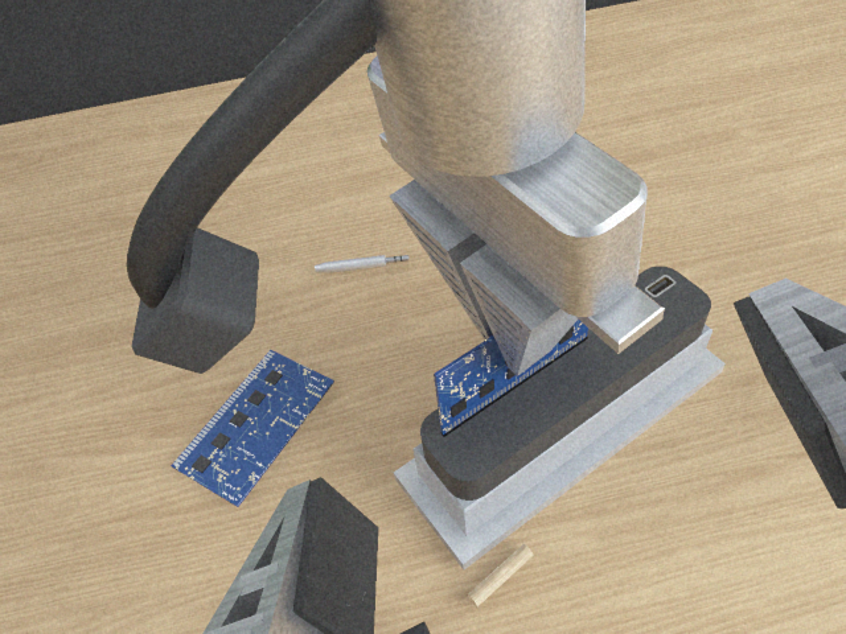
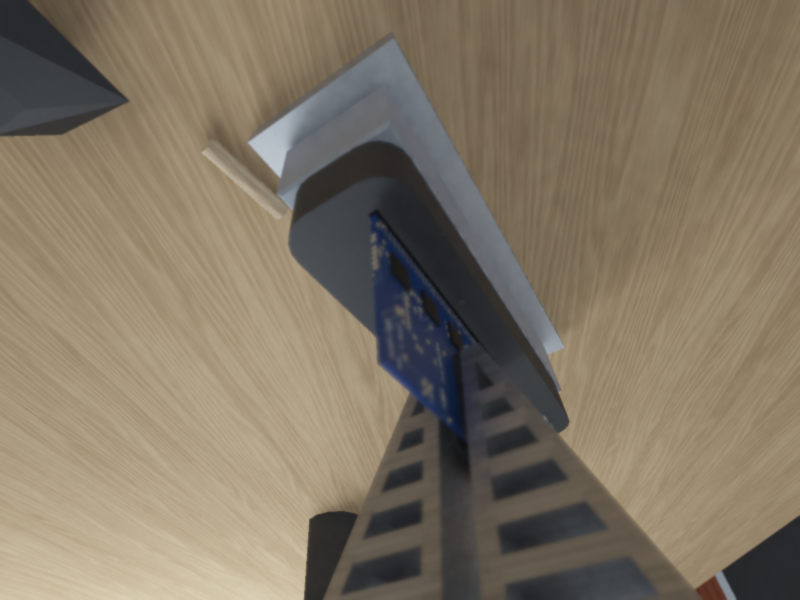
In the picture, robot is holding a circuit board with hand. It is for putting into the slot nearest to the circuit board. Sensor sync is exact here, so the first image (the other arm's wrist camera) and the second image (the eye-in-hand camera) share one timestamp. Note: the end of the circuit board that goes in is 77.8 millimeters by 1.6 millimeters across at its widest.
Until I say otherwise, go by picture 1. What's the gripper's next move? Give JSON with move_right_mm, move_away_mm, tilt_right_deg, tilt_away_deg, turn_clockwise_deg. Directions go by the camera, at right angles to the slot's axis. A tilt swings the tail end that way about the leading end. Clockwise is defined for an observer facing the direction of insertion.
{"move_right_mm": 0.2, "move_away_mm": 0.2, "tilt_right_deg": 0, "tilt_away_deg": 0, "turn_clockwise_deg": 0}
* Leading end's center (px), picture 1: (516, 382)
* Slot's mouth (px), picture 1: (517, 383)
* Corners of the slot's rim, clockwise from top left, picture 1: (441, 431), (583, 335), (587, 338), (445, 436)
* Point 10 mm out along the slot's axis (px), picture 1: (517, 370)
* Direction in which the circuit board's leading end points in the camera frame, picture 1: [0.08, 0.63, 0.78]
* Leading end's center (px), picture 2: (448, 310)
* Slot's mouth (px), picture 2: (448, 307)
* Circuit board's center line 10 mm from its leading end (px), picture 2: (454, 336)
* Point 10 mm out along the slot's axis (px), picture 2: (453, 333)
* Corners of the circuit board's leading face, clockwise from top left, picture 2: (374, 222), (379, 218), (499, 371), (495, 372)
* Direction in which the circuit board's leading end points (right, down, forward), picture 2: [-0.08, -0.70, 0.71]
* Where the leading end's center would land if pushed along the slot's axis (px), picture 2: (447, 307)
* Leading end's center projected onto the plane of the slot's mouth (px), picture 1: (516, 384)
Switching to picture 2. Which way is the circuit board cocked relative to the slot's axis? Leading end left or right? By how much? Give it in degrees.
0°
